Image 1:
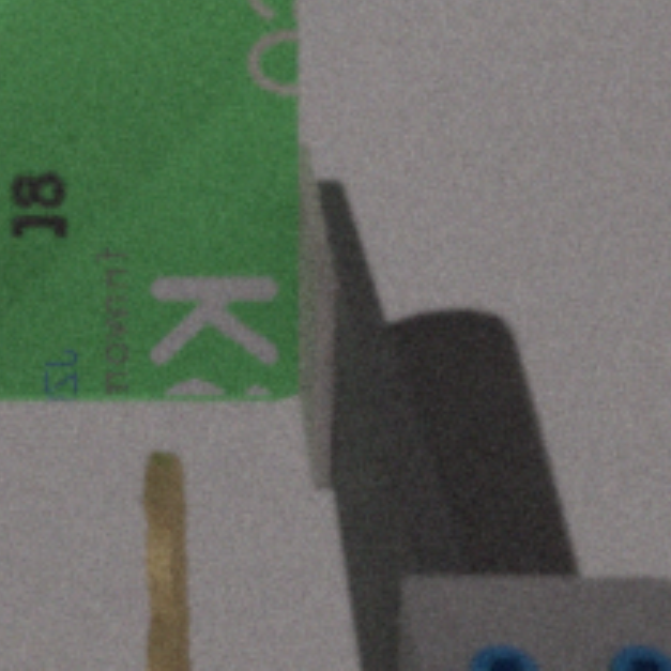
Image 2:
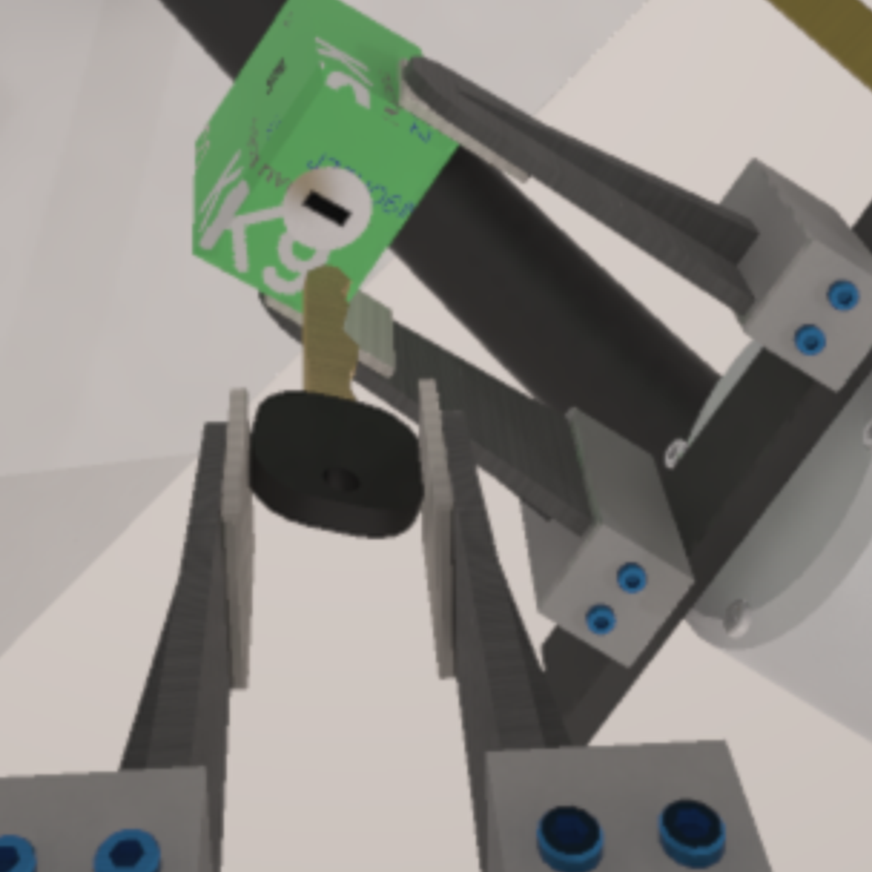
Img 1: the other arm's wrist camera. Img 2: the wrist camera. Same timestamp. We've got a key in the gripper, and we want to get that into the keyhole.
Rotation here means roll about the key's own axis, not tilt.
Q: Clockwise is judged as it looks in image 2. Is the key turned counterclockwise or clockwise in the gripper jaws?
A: clockwise
